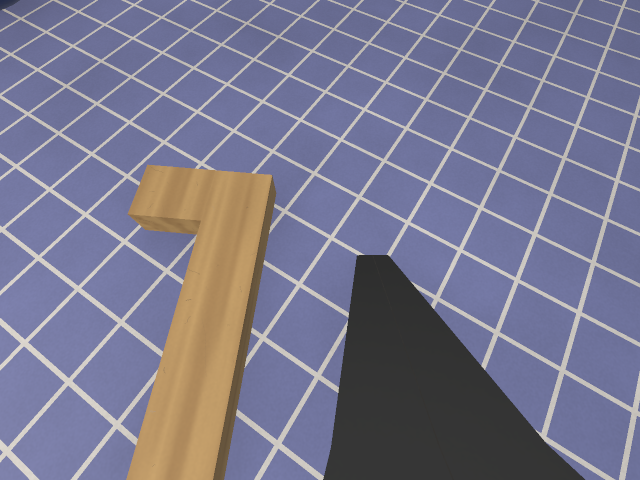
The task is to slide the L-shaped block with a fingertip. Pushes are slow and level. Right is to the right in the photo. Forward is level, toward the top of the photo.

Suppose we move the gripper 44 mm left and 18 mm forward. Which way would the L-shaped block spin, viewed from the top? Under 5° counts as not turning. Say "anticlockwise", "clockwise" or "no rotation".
anticlockwise

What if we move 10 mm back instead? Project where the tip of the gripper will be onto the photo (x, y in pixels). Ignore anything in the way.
[373, 295]

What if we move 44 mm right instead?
[519, 264]
